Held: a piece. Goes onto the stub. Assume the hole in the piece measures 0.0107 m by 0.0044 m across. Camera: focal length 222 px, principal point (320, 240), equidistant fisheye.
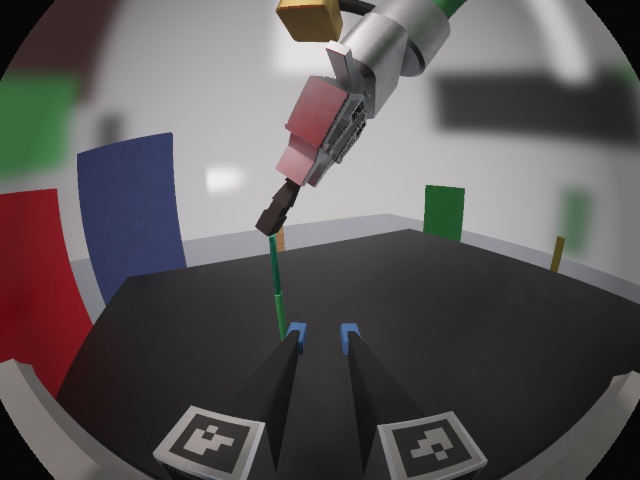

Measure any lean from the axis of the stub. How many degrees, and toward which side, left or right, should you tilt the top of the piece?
32 degrees, left
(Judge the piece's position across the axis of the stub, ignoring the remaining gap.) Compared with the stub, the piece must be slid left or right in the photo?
Right
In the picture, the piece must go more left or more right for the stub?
More right
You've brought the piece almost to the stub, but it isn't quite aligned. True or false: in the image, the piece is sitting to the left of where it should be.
True
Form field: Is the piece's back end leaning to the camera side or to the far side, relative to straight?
The back end leans 14° to the camera side.
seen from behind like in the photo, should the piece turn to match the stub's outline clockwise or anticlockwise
anticlockwise
